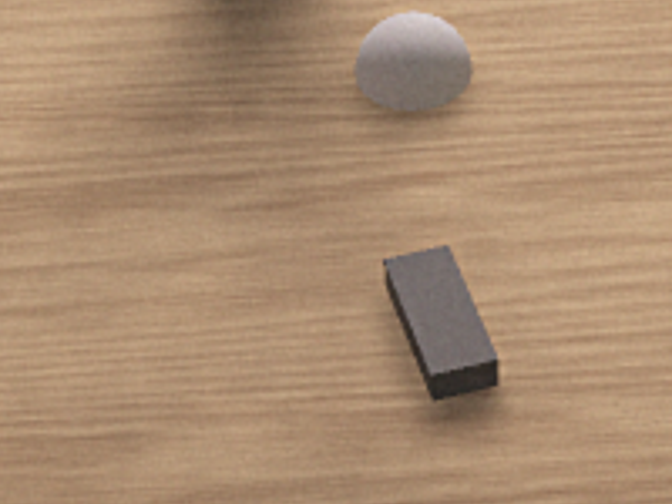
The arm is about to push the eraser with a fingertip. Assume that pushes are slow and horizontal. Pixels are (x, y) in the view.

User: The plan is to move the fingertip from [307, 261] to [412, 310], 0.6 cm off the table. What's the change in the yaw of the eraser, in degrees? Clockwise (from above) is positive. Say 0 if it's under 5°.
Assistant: 33
